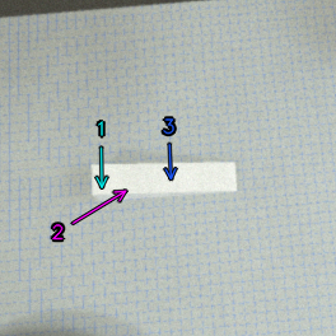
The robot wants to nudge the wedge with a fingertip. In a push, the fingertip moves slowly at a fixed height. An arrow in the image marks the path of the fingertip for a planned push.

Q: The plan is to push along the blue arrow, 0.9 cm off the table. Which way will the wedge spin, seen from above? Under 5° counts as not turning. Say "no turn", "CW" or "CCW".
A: CW
